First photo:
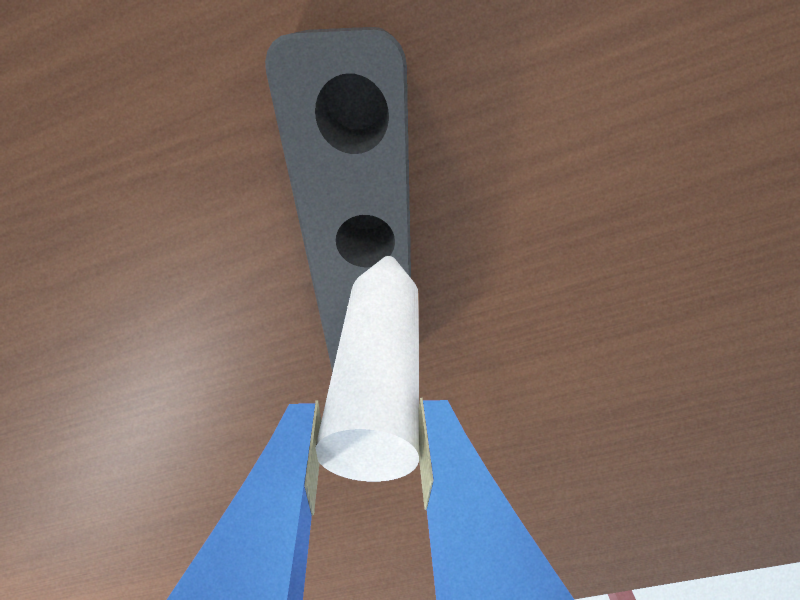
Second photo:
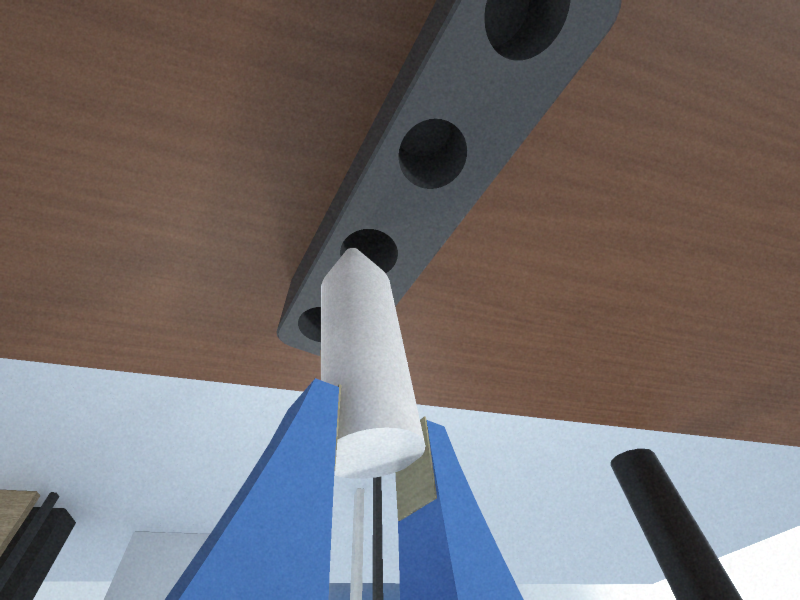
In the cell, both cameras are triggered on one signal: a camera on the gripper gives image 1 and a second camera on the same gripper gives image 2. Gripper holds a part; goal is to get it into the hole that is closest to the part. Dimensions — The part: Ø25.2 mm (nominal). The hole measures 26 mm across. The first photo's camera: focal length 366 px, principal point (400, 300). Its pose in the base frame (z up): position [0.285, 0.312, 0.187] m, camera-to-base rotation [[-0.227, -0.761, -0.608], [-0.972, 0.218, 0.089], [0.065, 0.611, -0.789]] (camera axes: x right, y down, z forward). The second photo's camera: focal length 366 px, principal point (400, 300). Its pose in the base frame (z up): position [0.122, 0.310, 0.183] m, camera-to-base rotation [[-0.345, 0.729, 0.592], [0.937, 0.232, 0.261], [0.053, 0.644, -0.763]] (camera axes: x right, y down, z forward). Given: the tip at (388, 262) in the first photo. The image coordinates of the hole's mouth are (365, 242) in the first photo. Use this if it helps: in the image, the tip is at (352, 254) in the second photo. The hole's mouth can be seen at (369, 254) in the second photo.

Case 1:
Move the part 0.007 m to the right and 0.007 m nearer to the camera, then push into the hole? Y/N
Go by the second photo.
No. That move goes the wrong way. Swing the part's tail end 6 degrees to the left, pivoting on its tip. Shift the part 0.007 m to the right and 0.007 m further from the camera. Then slide it straight in.
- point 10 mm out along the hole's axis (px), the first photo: (365, 253)
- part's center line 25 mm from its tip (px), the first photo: (384, 300)
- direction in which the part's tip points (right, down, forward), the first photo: [0.04, -0.64, 0.77]
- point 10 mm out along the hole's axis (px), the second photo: (368, 267)
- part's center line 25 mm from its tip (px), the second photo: (356, 293)
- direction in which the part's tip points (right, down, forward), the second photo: [-0.16, -0.66, 0.73]
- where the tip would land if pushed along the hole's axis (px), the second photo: (353, 239)
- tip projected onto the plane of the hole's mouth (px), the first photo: (387, 248)
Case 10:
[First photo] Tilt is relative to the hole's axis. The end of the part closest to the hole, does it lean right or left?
It leans right.
